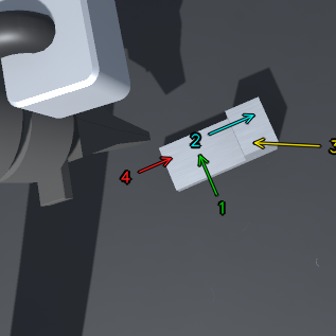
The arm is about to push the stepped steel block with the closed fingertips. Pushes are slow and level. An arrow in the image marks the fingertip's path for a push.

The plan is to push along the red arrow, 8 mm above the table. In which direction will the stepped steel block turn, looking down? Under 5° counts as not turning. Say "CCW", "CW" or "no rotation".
no rotation
